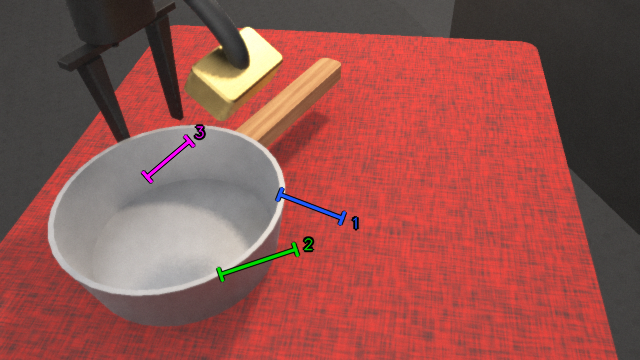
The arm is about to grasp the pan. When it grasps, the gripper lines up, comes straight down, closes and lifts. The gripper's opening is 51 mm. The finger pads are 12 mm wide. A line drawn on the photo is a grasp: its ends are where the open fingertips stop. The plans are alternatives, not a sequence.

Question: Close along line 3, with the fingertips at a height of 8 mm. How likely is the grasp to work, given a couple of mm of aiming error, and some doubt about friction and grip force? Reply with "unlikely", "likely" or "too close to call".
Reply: unlikely

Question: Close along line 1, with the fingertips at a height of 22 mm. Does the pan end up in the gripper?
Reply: No

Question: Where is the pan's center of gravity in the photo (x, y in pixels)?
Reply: (188, 220)
